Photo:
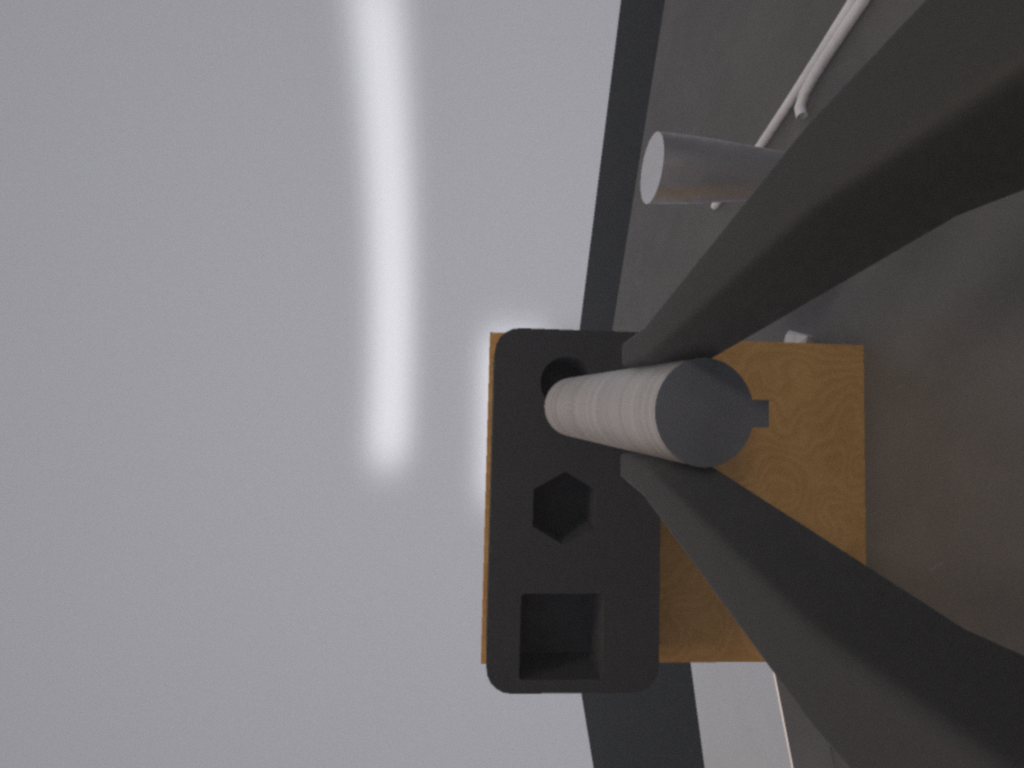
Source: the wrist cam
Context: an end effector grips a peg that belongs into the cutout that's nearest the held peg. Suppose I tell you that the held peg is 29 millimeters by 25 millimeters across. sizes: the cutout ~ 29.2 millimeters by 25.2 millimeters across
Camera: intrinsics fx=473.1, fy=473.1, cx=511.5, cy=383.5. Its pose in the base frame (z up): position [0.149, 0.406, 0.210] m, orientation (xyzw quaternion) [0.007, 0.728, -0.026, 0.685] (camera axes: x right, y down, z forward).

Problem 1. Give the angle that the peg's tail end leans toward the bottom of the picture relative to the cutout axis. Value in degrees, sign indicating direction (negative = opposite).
1
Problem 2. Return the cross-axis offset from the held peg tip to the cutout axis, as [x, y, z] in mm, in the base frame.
[0.0, -11.1, -0.7]
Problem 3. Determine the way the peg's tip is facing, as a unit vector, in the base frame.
[0.99, -0.01, 0.13]
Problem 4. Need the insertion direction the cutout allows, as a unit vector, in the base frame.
[1.00, 0.00, 0.00]
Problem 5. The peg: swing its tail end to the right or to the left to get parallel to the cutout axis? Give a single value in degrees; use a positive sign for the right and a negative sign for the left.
-7
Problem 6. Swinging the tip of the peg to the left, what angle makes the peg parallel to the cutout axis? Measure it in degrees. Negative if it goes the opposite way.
-7
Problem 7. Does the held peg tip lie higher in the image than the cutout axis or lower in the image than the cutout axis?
Lower
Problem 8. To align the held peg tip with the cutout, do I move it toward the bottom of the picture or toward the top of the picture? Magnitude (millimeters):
Up, 11.1 mm
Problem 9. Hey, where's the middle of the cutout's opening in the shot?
(566, 383)
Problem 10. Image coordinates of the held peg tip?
(572, 406)
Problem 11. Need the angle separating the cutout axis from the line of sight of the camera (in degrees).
11°
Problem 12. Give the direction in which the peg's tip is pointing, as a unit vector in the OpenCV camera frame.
[-0.19, 0.03, 0.98]
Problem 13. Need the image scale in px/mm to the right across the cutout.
2.1
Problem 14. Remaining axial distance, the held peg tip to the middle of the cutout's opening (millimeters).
Unclear when looking along the axis: probably 13 to 37 mm. A look from the side would settle it.
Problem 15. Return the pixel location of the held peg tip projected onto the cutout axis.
(575, 381)
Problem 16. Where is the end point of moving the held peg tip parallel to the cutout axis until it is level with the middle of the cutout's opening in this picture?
(565, 406)
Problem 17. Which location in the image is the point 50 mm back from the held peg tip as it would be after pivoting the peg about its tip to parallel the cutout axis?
(602, 407)
